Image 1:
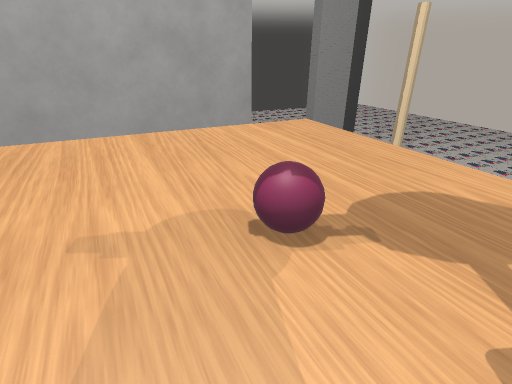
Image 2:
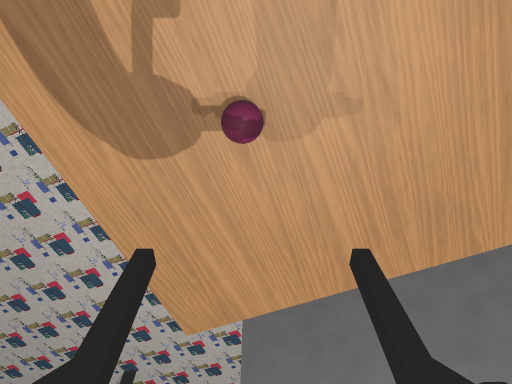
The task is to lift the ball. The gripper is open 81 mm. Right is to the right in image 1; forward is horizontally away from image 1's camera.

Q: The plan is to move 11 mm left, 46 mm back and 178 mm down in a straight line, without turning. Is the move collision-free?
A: Yes.
